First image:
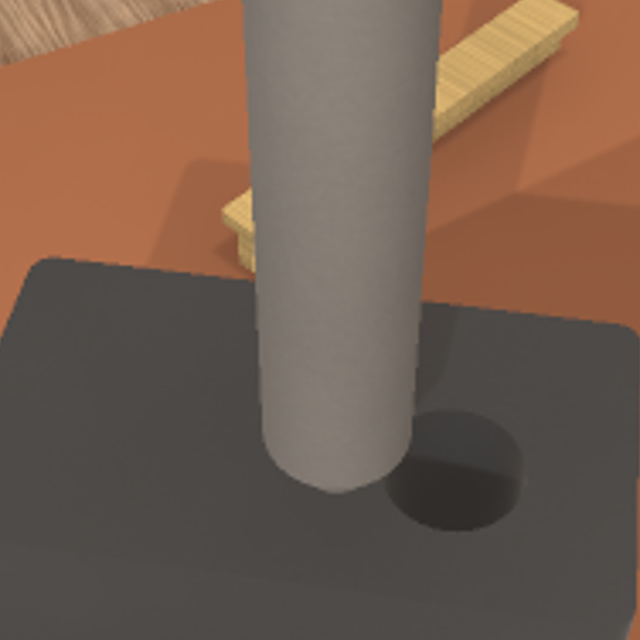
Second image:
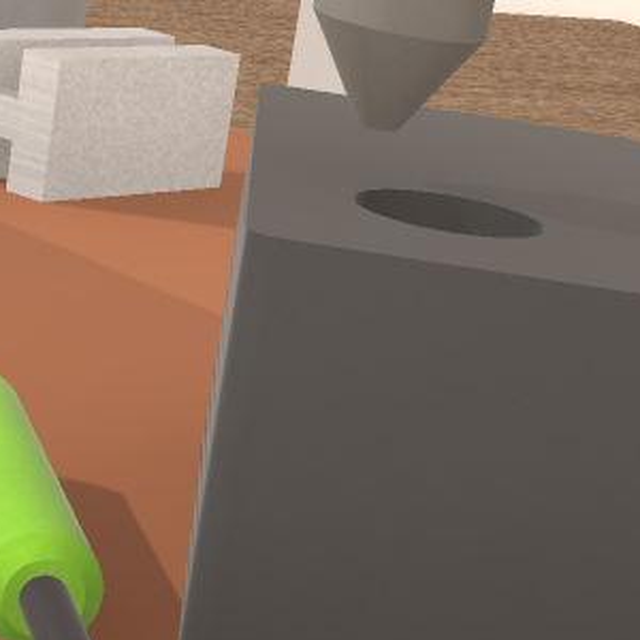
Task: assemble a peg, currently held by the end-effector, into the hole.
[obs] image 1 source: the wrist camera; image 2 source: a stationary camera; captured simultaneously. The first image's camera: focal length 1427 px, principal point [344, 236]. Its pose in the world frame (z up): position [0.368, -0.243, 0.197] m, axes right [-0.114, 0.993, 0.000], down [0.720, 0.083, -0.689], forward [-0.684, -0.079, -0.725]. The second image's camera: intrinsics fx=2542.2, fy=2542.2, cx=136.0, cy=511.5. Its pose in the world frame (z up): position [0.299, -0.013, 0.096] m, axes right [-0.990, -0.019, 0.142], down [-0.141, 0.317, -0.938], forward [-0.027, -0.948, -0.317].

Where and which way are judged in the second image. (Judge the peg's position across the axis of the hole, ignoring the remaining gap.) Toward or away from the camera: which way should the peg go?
Toward the camera

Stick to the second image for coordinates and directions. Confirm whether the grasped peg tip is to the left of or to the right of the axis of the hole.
Left
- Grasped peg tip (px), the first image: [336, 480]
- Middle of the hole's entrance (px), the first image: [453, 468]
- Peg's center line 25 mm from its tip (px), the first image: [338, 338]
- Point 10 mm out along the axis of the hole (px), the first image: [457, 419]
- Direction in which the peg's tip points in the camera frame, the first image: [-0.01, 0.71, 0.70]
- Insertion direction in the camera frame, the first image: [0.00, 0.69, 0.73]
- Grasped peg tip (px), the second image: [377, 126]
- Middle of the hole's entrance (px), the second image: [448, 212]
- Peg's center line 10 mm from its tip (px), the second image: [399, 22]
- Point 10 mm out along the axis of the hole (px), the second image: [469, 104]
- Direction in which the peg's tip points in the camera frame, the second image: [-0.18, 0.93, 0.32]
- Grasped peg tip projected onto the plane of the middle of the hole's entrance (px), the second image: [369, 174]
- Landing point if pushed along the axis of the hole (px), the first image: [336, 502]
